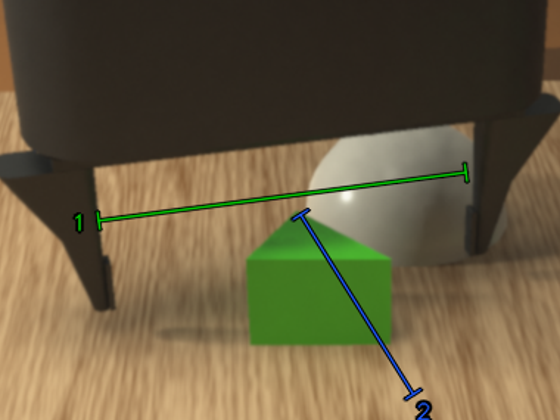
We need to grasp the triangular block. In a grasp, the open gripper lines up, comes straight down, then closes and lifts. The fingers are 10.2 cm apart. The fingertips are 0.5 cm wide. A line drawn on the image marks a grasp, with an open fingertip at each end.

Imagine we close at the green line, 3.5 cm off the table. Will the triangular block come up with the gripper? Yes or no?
No
